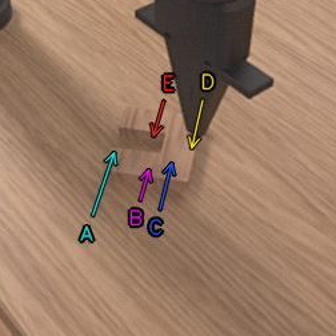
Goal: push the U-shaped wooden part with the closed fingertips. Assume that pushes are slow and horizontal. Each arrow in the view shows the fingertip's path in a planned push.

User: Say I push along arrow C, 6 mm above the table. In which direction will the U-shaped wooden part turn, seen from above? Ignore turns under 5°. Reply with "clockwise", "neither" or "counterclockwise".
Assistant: counterclockwise
